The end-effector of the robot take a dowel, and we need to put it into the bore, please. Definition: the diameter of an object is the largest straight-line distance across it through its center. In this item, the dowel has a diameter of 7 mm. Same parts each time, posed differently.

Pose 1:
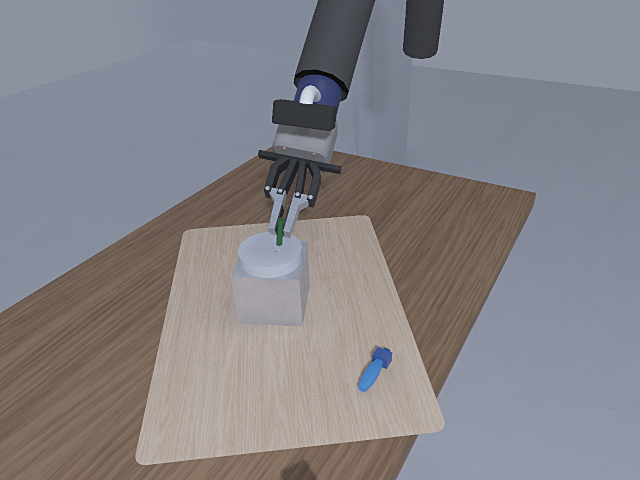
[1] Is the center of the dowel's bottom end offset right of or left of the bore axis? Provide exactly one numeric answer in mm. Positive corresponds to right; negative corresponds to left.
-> 1.4

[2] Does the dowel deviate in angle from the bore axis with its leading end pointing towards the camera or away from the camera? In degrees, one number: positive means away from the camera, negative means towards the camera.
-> 4.2

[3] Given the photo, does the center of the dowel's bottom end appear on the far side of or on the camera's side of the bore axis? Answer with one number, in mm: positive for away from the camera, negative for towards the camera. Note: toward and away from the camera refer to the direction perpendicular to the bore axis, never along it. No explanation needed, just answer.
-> -7.3
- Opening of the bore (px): (278, 250)
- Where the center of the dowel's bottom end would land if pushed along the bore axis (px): (280, 254)

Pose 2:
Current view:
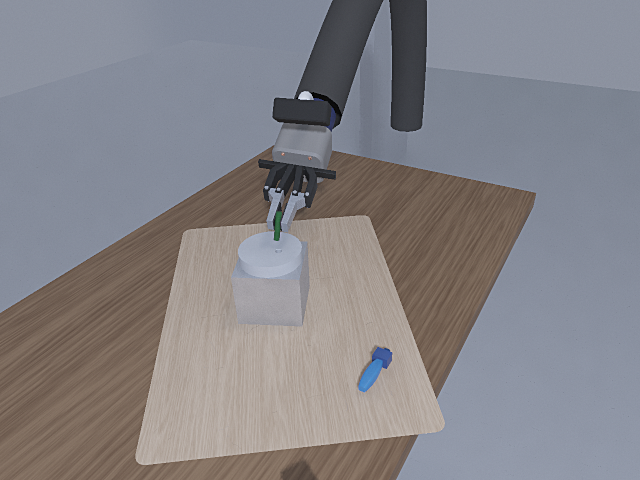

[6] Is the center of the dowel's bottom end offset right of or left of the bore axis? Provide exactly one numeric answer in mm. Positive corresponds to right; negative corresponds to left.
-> -1.2

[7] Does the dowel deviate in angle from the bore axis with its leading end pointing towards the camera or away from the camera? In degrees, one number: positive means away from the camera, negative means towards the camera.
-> -11.0

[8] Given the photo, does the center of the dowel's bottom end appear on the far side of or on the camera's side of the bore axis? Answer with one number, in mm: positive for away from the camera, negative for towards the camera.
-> 10.0
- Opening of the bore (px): (278, 250)
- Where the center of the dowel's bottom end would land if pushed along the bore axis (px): (277, 246)

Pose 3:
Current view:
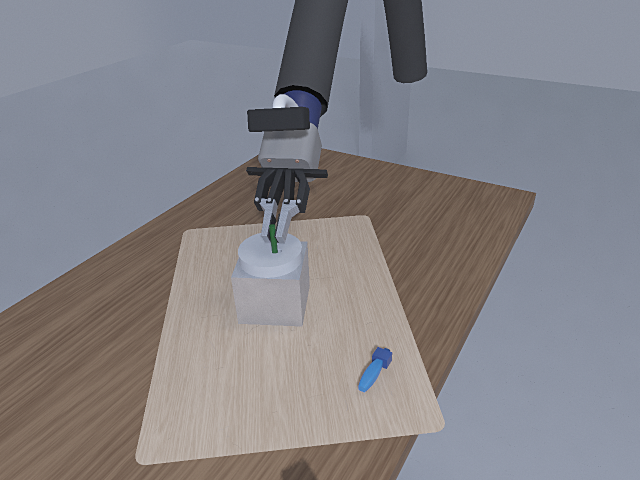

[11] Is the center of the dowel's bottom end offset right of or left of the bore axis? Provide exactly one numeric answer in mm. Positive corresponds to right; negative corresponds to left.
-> -4.3

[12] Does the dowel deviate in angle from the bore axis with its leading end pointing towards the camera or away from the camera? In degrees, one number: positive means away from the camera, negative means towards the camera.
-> -4.4

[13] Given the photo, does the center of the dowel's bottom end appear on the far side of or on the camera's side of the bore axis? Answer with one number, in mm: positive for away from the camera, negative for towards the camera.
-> -6.4
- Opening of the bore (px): (278, 250)
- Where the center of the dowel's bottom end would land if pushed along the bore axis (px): (275, 254)

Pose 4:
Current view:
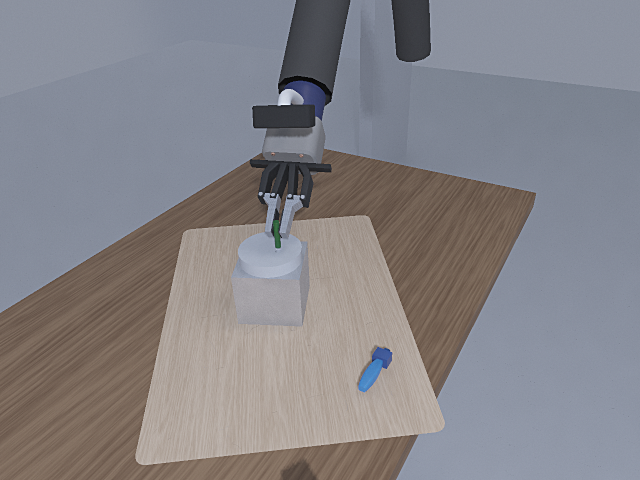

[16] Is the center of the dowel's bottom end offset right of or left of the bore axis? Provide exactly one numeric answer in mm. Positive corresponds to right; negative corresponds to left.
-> 0.0

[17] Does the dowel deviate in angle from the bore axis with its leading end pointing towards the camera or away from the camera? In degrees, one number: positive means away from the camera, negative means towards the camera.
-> 0.0

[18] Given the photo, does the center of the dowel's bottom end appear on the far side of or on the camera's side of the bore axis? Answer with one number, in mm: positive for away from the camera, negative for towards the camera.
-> 0.2
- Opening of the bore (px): (278, 250)
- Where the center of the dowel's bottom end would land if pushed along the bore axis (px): (278, 250)

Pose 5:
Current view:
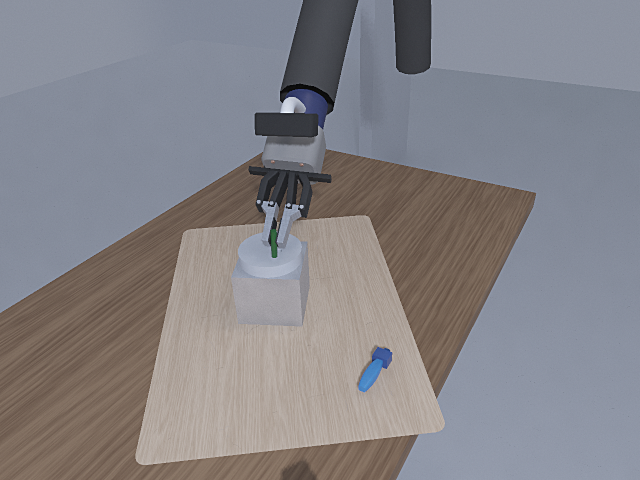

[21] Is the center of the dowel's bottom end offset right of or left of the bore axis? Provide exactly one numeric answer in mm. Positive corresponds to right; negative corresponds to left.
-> -5.2

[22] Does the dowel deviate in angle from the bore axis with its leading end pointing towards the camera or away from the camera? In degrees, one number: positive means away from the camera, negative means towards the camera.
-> -0.4

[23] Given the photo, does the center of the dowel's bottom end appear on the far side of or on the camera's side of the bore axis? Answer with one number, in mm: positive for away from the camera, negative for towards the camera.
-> -14.5
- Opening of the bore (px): (278, 250)
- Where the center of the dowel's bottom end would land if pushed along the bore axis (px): (274, 258)

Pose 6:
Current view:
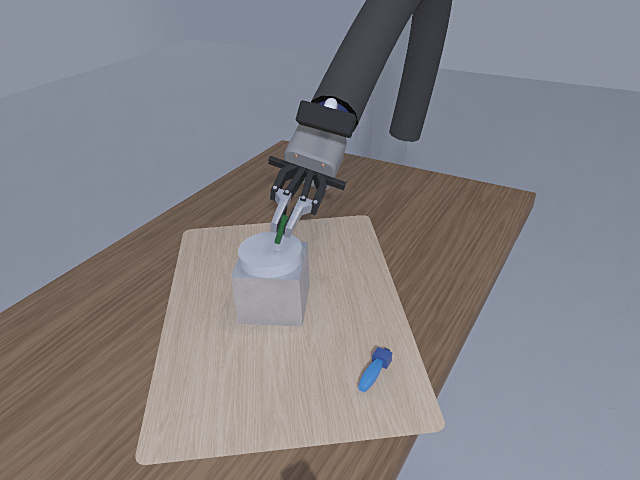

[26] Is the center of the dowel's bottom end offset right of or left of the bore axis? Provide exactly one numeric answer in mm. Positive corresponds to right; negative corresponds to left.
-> -0.7

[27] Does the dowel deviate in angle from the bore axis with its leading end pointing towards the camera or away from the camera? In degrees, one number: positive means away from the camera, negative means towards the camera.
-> -7.5

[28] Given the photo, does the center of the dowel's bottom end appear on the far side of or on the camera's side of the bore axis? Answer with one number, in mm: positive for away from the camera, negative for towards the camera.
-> -1.6
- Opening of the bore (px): (278, 250)
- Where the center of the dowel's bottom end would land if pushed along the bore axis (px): (278, 251)

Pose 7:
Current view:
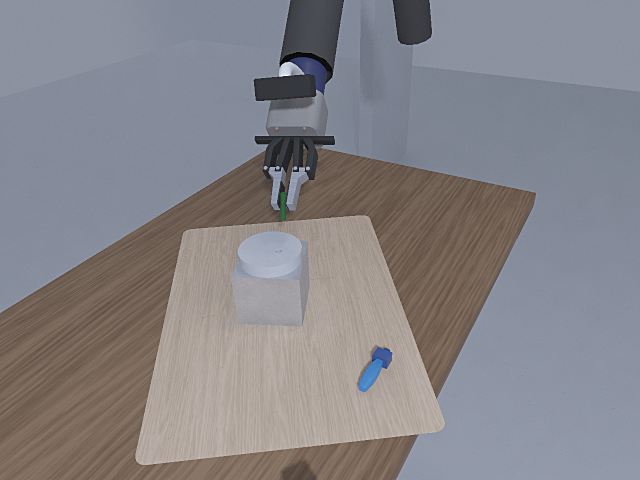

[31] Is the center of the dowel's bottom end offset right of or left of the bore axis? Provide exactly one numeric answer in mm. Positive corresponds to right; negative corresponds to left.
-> 8.4

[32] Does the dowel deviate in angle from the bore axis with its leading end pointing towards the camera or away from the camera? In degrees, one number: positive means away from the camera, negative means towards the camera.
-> 1.5

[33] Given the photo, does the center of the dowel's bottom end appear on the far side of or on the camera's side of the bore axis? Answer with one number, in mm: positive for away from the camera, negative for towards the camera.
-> 26.0
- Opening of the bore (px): (278, 250)
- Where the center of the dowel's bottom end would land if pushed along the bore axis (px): (284, 238)

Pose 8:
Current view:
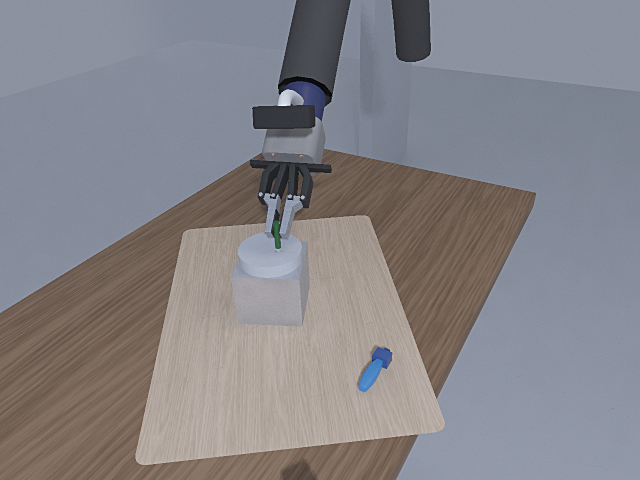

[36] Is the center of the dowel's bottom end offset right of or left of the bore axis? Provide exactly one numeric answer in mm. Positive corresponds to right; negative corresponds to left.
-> 0.0

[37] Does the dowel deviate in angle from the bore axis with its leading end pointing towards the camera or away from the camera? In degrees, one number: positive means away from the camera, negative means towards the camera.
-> 0.0

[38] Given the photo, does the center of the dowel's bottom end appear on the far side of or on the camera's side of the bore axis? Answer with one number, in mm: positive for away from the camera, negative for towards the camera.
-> 0.0
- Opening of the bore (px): (278, 250)
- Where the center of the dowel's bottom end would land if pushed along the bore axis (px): (278, 250)
